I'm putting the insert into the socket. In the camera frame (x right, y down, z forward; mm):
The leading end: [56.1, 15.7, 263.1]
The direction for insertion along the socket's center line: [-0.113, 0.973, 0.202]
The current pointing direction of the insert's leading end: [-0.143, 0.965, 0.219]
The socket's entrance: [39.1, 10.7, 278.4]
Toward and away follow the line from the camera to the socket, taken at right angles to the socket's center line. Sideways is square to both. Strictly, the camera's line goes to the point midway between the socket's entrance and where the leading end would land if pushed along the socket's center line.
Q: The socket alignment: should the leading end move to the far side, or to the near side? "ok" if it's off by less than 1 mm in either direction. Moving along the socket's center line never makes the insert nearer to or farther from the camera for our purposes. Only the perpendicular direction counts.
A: Far side
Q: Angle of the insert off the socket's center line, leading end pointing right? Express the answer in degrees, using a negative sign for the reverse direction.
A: -2
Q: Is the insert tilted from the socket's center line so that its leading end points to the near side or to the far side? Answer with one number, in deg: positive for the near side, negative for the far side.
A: -1
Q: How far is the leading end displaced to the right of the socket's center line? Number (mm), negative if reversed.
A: 20.0
